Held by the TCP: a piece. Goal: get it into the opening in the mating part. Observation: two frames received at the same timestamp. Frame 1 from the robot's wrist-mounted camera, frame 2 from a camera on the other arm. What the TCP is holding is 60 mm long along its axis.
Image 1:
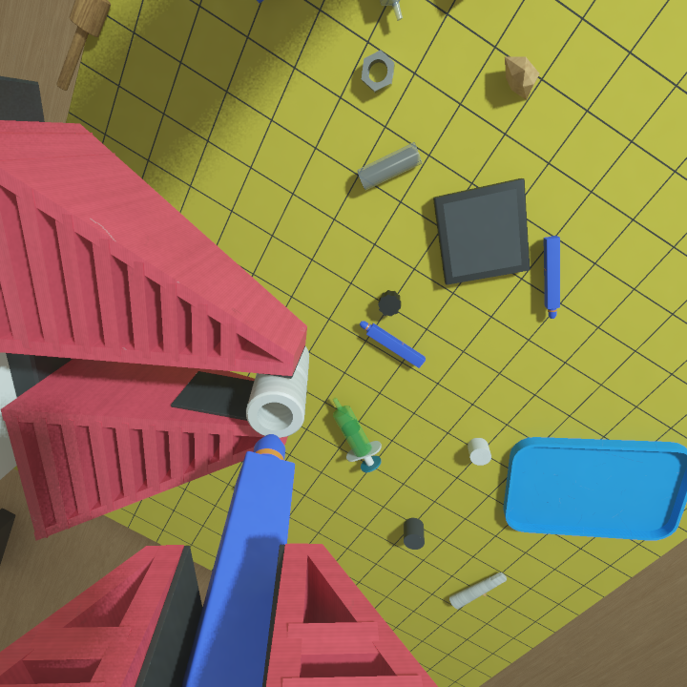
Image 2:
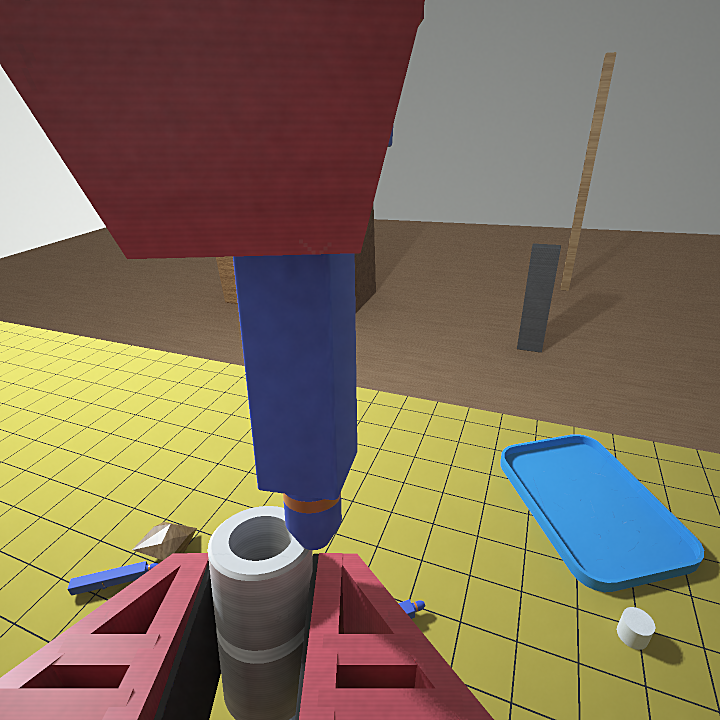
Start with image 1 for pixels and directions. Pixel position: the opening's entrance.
(275, 416)

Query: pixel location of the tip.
(271, 440)

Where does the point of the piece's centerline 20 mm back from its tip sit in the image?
(255, 526)

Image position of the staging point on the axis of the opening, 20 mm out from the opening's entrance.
(259, 502)

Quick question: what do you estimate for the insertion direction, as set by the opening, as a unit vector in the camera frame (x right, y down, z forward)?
[-0.03, -0.48, 0.88]

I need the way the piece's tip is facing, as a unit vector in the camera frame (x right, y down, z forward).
[-0.03, -0.44, 0.90]

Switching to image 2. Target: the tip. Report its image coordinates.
(314, 538)

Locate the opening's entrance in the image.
(261, 536)

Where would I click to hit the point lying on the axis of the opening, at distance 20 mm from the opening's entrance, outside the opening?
(251, 362)

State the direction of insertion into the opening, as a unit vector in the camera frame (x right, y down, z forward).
[-0.03, 0.94, 0.34]

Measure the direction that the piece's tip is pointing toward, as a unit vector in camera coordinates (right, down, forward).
[0.01, 0.94, 0.35]

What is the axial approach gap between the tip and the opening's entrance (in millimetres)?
0.2

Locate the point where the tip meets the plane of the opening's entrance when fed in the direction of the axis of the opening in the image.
(314, 540)

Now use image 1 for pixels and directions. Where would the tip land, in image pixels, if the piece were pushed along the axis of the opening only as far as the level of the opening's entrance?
(271, 440)

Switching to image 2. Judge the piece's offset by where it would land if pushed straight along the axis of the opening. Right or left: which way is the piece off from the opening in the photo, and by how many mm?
Right, 5.7 mm

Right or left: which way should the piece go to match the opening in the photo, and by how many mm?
Left, 5.7 mm

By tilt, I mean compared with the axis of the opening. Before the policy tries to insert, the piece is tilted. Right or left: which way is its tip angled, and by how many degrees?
Right, 2 degrees

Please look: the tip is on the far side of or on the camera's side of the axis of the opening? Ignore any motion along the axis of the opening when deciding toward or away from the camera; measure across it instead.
Camera's side
